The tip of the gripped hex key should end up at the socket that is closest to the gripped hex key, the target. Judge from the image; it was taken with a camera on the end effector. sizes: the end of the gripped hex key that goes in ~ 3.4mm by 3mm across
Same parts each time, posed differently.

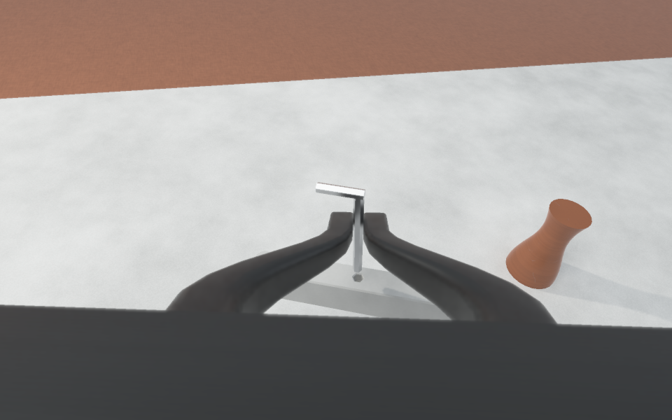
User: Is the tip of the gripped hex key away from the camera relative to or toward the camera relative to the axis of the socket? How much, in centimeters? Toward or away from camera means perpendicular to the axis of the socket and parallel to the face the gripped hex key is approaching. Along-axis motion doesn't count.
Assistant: toward, 0.19 cm
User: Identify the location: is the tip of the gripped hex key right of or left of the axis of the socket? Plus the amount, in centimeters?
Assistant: left, 0.04 cm
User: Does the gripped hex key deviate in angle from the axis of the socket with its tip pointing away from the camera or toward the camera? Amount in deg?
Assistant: 0°
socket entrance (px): (358, 277)
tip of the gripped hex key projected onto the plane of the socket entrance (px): (357, 281)
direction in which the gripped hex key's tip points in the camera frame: [0.02, 0.71, 0.70]

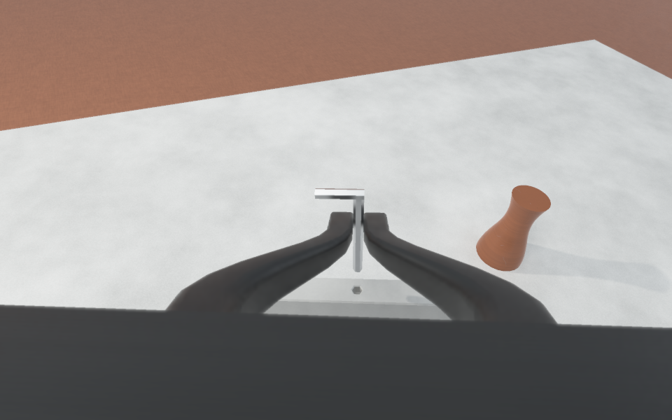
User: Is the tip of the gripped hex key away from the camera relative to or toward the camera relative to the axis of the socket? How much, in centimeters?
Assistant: toward, 0.01 cm
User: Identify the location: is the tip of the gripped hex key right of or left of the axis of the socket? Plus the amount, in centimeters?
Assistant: 0.00 cm
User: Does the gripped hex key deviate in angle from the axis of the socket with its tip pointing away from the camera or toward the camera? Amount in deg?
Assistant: 0°
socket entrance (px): (357, 289)
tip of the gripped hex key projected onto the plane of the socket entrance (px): (357, 290)
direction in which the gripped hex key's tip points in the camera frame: [0.03, 0.71, 0.71]

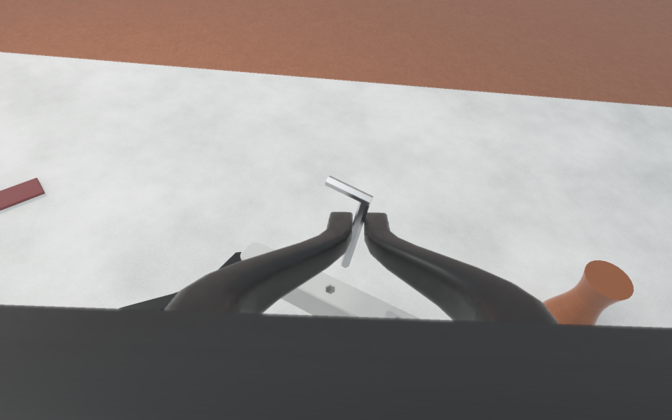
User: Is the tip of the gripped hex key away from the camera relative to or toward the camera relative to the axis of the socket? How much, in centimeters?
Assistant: away, 0.16 cm
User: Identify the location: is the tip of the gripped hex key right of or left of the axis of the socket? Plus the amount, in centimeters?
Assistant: right, 0.58 cm
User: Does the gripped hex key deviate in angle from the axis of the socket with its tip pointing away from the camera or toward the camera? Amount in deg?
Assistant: away, 6°
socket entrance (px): (330, 289)
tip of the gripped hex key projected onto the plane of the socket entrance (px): (345, 285)
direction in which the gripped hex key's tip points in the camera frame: [-0.15, 0.63, 0.76]

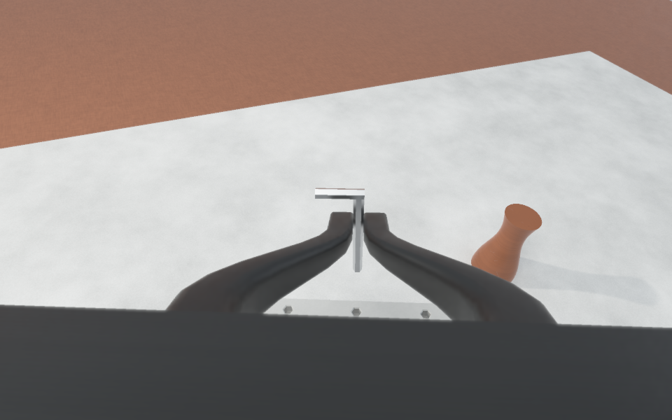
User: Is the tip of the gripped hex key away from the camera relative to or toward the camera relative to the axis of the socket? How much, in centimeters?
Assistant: 0.00 cm
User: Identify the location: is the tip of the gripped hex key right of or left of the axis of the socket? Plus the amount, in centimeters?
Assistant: 0.00 cm
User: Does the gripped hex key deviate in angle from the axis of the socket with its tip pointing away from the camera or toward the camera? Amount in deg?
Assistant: 0°
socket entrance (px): (356, 311)
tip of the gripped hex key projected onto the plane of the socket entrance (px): (356, 311)
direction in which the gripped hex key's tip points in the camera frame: [0.02, 0.71, 0.70]

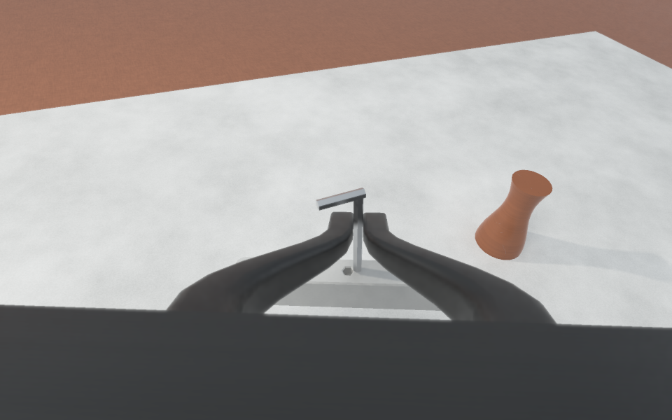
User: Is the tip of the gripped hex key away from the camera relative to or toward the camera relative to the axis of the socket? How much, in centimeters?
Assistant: away, 0.02 cm
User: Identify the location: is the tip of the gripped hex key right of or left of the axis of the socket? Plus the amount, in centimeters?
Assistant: right, 0.34 cm
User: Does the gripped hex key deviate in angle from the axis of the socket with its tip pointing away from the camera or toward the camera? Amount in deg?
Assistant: 0°
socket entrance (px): (348, 270)
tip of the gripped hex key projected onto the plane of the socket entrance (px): (357, 270)
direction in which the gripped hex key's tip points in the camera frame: [0.02, 0.71, 0.70]
